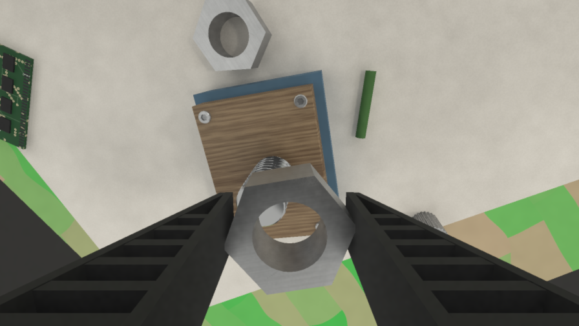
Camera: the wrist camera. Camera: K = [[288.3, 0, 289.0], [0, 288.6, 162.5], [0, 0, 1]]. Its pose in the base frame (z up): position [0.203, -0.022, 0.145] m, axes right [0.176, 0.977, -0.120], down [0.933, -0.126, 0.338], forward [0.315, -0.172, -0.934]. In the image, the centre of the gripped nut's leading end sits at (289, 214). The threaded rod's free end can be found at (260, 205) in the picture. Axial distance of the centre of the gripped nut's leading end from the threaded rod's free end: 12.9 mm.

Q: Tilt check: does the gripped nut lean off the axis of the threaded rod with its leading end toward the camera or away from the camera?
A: Away
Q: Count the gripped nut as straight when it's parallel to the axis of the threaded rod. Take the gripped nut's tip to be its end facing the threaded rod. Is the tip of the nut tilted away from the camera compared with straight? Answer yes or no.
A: yes
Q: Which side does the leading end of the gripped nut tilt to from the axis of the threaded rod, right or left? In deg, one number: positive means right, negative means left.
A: -4
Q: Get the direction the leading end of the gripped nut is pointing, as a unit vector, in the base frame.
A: [0.12, -0.14, -0.98]
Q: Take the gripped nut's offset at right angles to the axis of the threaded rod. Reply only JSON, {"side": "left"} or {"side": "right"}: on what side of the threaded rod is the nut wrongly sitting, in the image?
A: {"side": "right"}
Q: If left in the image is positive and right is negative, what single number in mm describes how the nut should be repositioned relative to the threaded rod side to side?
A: +10.8 mm
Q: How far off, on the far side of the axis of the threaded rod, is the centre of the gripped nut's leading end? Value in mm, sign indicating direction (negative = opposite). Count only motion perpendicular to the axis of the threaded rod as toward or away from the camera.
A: -8.2
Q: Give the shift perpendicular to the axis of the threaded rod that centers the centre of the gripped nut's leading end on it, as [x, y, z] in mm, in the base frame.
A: [2.1, -13.4, 0.0]
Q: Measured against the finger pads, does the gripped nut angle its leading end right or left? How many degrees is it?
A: 0 deg
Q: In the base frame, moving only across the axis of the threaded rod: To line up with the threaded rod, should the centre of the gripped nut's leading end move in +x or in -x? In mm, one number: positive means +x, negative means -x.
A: 2.1
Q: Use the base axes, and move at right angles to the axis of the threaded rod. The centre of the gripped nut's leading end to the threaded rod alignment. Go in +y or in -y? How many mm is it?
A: 13.4 mm -y
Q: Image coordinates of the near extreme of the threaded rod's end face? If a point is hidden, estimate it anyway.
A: (266, 185)
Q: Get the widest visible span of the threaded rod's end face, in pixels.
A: 47
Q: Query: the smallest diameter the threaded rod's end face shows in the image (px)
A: 41
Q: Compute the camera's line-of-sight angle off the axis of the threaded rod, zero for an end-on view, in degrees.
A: 31
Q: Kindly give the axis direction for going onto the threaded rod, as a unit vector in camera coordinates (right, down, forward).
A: [0.12, -0.34, 0.93]
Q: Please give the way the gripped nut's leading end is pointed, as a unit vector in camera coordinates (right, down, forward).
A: [0.00, -0.20, 0.98]
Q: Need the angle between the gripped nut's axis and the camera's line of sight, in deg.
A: 22
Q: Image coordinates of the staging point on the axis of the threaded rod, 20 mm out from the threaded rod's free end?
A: (246, 235)
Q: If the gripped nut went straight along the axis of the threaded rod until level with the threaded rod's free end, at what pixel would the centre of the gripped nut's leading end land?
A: (293, 196)
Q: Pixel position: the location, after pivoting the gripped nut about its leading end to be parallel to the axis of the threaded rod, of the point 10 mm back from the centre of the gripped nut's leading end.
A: (285, 231)
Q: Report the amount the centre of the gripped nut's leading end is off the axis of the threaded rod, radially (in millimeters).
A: 13.6
